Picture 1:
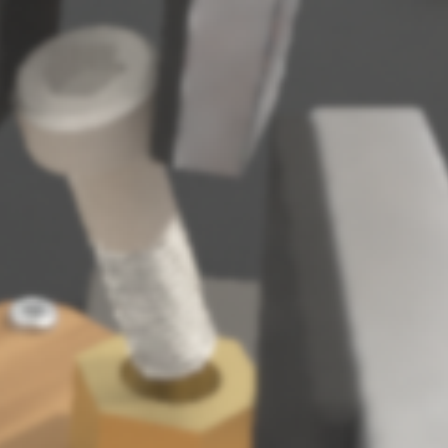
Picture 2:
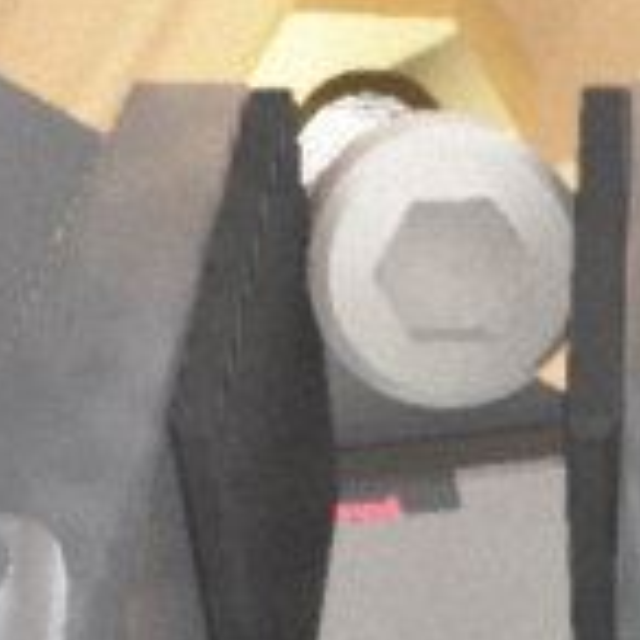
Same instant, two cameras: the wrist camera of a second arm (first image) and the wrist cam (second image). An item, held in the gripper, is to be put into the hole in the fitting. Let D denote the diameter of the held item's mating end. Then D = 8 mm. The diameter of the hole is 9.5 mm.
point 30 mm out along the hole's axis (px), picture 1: (198, 77)
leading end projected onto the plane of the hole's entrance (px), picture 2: (370, 137)
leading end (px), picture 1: (173, 347)
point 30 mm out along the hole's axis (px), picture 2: (300, 425)
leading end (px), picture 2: (364, 162)

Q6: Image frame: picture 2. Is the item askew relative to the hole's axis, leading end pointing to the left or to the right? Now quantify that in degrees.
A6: 8 degrees left

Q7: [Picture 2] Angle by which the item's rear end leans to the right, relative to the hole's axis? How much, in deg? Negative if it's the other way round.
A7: 8
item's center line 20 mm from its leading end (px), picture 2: (412, 220)

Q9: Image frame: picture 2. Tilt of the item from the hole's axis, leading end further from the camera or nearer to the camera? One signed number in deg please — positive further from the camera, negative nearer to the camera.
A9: 21

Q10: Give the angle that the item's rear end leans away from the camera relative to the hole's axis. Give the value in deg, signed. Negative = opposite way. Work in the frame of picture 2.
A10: -21
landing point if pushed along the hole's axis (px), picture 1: (170, 377)
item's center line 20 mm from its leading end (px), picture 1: (122, 189)
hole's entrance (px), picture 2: (371, 142)
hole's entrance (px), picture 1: (170, 375)
